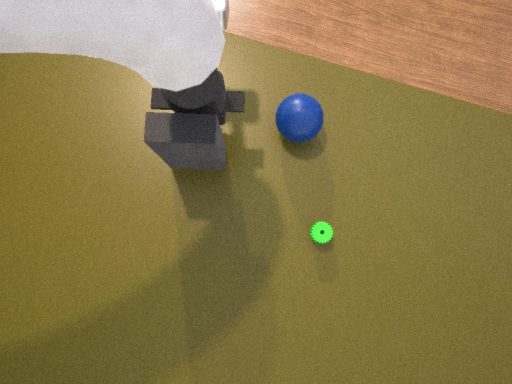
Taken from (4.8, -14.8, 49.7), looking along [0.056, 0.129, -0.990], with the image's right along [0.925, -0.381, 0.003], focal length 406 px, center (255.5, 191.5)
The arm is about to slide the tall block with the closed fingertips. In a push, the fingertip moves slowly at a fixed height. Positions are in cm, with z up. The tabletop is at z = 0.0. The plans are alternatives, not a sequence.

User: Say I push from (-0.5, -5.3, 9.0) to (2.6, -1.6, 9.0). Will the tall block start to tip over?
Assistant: Yes

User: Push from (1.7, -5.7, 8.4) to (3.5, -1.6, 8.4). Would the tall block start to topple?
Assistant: Yes
